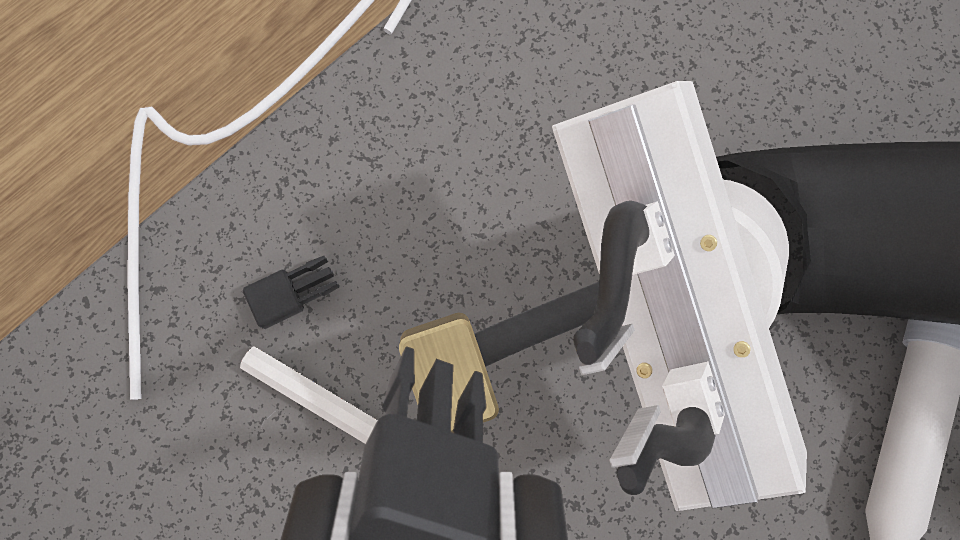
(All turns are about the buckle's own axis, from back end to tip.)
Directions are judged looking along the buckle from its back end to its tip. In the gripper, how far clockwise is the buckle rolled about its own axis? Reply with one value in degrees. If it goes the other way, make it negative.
24

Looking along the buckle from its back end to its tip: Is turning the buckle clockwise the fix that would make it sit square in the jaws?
No
